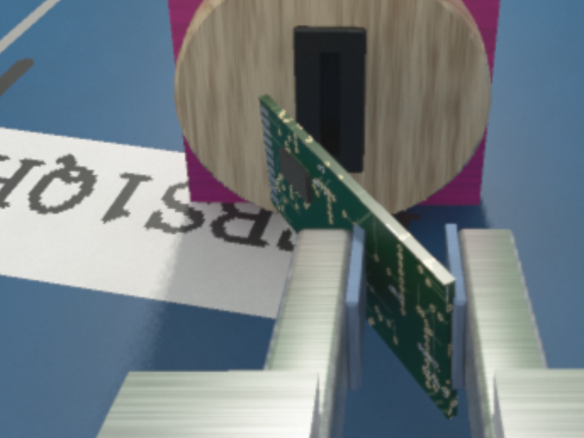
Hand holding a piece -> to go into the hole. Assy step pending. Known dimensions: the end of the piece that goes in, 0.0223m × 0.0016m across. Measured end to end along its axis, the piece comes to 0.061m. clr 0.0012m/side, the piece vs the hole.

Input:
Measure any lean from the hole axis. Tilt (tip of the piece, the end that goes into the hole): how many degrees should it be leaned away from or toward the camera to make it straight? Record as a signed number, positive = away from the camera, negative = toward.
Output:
-12°
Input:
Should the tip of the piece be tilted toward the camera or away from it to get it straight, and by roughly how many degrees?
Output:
Toward the camera, 12°
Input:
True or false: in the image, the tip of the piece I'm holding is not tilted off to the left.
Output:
False
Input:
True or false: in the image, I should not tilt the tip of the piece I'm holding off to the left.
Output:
True
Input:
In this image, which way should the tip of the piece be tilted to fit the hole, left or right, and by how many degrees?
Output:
Right, 27 degrees
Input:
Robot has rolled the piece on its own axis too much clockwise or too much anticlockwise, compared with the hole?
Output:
anticlockwise
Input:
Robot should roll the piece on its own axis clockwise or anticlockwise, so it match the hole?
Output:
clockwise
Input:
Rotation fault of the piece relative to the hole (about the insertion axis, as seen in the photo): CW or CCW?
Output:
CCW
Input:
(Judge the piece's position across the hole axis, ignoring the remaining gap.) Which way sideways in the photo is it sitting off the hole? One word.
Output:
left
